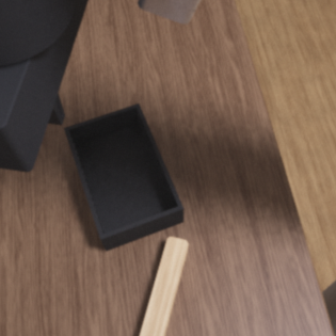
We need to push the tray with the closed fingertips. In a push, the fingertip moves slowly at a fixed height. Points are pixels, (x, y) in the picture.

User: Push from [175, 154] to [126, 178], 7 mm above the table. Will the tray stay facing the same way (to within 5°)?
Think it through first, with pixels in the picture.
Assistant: In the picture, it goes mostly left.
The center of mass is at [123, 176].
The push's line passes through the center of mass.
Pushing left, through the center of mass, slides it with almost no turn.
Answer: Yes.
